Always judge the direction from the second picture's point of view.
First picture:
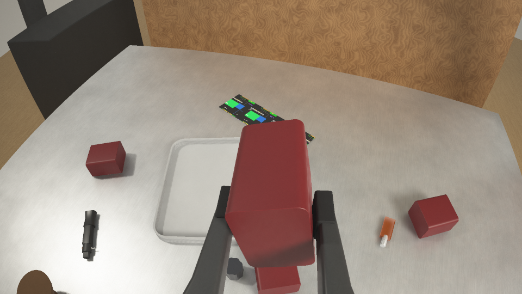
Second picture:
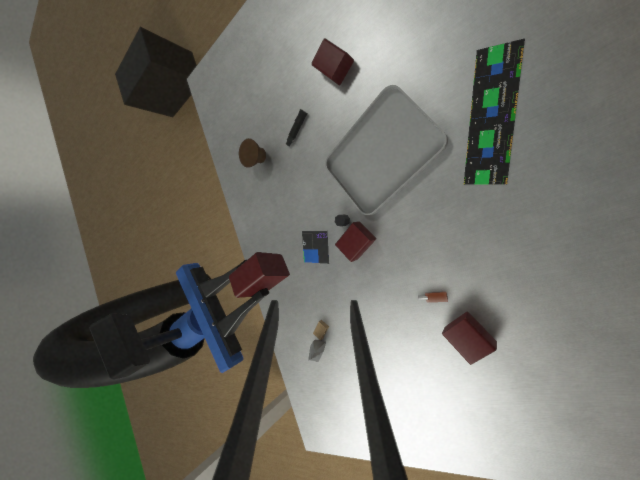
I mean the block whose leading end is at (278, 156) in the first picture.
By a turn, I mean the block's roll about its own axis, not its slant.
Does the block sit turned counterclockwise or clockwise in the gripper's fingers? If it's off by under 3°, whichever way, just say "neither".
Clockwise
